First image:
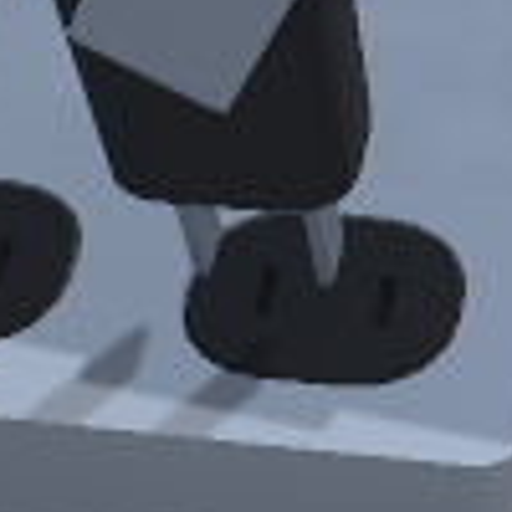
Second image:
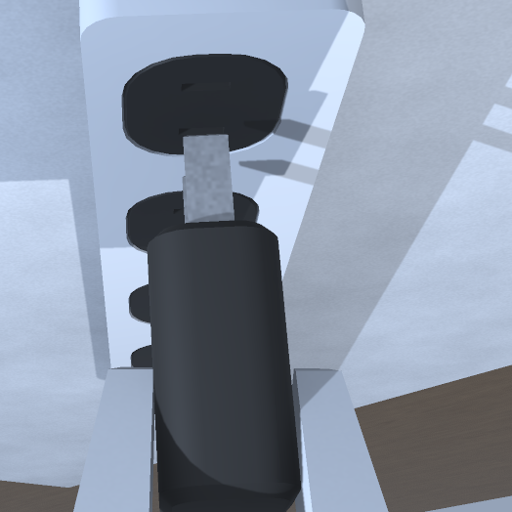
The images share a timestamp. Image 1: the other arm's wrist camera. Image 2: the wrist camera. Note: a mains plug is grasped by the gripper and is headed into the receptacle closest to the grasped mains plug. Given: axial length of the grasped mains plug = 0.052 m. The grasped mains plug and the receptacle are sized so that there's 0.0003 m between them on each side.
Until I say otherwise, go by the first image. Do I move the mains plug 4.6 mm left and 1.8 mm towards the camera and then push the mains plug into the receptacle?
Not yet. That move goes the wrong way. Move the mains plug 4.6 mm right and 1.8 mm towards the camera. Then push it straight in.
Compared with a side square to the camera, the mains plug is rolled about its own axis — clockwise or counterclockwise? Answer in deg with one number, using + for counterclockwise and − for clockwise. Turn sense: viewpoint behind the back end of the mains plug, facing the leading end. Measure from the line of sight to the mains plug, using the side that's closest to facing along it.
-21.0
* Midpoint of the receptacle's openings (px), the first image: (324, 295)
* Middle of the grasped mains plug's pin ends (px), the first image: (270, 258)
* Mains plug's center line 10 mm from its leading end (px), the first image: (253, 188)
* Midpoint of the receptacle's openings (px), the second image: (203, 109)
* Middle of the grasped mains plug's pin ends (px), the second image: (204, 156)
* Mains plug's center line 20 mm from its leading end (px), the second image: (212, 283)
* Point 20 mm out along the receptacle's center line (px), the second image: (212, 236)
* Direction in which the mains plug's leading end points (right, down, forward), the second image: [-0.04, -0.93, 0.36]
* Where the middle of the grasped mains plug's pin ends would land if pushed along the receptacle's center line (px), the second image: (201, 126)
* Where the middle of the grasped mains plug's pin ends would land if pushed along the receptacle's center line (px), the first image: (278, 290)
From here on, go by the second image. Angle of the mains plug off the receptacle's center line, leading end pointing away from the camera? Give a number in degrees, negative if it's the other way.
0.0
